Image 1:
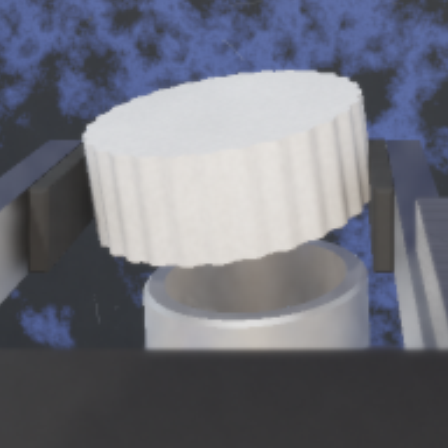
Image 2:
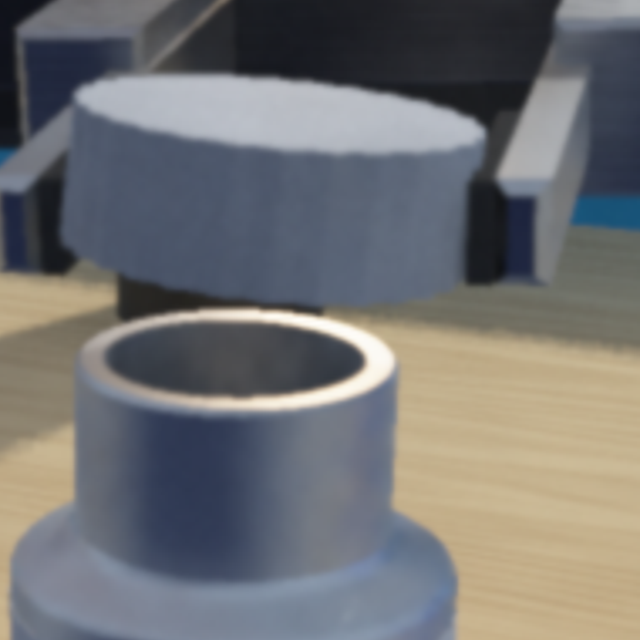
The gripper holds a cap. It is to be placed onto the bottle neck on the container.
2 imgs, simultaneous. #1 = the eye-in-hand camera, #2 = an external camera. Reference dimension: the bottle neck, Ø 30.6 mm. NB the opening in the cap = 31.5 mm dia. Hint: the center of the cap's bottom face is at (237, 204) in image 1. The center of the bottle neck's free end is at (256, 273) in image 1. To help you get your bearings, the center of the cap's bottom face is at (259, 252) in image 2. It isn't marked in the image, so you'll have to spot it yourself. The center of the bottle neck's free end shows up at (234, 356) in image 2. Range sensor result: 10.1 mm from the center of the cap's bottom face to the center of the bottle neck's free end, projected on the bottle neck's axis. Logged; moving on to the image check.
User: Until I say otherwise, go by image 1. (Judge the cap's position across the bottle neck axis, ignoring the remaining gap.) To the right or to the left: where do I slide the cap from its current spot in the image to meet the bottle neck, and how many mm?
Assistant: To the right, 2.0 mm
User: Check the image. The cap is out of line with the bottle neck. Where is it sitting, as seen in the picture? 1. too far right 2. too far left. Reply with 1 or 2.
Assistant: 2
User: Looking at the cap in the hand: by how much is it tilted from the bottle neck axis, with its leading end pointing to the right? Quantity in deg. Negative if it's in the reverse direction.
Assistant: 5
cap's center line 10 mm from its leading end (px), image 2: (272, 147)
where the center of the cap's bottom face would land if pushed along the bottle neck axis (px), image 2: (257, 355)
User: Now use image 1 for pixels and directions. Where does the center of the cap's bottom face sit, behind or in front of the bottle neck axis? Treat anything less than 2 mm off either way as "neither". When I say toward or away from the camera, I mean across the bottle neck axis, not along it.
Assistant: neither
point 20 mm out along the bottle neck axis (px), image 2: (239, 150)
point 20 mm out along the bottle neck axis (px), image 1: (249, 129)
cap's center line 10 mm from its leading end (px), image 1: (227, 133)
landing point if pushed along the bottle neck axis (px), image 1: (241, 277)
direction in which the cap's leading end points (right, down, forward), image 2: [-0.06, 0.95, 0.32]
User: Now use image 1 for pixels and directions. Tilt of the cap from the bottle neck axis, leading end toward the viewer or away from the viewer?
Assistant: away
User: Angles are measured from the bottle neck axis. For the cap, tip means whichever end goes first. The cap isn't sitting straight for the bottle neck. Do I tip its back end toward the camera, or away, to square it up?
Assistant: Away
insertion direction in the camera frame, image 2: [0.04, 0.94, 0.34]
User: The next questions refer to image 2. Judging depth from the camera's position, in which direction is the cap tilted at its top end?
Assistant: Away from the camera's position
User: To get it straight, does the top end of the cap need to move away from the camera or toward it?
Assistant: Toward
